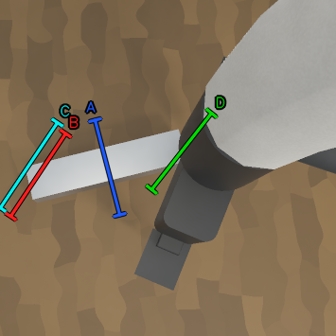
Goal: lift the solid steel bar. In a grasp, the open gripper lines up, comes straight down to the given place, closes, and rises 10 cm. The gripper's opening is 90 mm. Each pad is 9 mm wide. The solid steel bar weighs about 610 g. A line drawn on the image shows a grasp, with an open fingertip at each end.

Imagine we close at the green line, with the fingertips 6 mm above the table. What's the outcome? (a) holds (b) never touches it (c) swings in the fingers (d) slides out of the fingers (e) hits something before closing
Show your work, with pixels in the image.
Open fingertips: (151, 189) and (211, 113)
Way in: clear.
The fingers overlap it by 13 mm from their tips.
They meet a corner or a slope.
That's too steep for friction to hold.
Answer: d
